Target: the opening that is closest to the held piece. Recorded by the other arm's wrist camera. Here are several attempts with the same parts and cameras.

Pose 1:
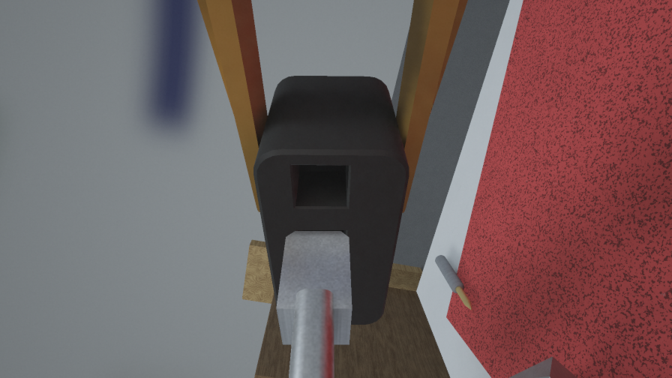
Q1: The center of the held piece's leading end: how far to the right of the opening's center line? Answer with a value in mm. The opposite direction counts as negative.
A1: 0.0
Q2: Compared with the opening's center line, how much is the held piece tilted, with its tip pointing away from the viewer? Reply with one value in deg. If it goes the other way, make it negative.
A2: 0
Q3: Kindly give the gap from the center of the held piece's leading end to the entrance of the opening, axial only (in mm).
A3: 20.7

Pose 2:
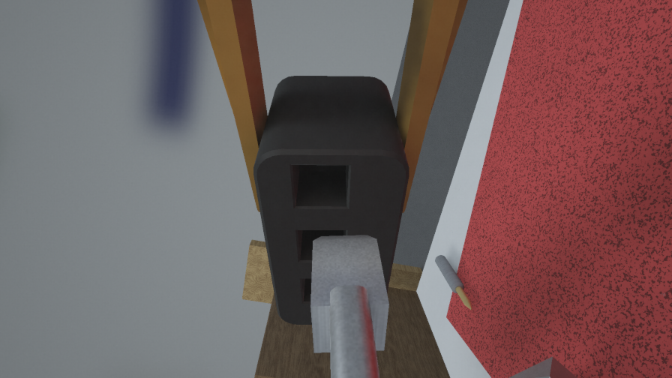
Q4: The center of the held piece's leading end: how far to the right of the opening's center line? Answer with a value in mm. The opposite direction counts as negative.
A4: +5.9
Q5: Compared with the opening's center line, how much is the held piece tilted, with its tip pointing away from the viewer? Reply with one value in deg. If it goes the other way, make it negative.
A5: +8
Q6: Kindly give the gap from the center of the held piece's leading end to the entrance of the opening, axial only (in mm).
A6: 22.7

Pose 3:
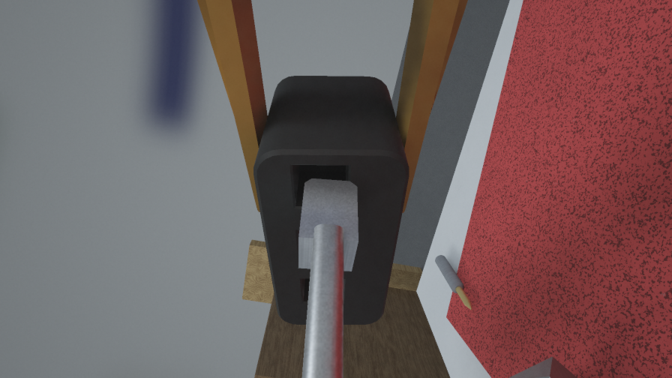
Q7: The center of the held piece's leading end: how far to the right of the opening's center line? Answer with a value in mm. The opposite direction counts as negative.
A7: +2.4
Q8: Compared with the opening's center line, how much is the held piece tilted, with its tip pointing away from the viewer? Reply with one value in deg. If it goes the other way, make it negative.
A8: -7
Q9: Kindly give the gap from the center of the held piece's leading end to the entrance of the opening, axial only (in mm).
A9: 0.8

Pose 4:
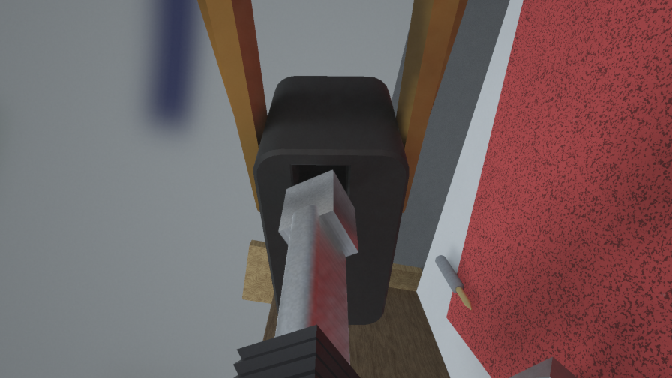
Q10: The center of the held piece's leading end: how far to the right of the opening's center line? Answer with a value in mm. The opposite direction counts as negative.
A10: +0.2
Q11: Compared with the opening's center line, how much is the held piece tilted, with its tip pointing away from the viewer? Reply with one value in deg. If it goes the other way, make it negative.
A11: +7
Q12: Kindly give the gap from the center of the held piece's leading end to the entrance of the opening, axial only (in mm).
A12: 1.6

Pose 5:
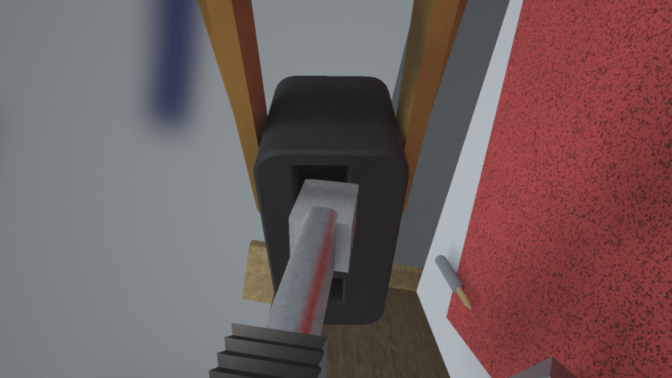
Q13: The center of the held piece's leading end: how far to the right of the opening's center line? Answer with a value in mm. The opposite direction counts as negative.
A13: +3.3
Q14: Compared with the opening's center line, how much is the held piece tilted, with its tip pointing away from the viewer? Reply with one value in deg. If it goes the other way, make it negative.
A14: +10
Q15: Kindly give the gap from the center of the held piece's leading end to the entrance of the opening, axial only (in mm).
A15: 4.1
